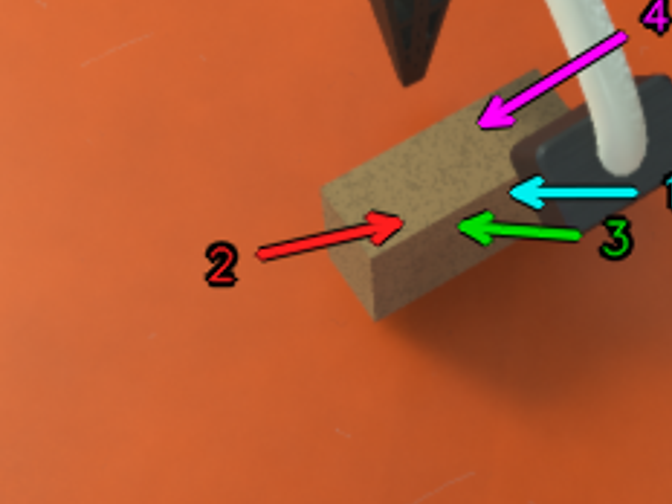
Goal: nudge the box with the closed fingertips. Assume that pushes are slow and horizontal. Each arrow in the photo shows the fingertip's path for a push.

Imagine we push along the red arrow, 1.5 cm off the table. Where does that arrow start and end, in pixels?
From [261, 254] to [396, 223]

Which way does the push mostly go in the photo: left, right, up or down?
right

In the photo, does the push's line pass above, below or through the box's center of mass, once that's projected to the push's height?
Through it

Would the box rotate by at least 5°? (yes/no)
no
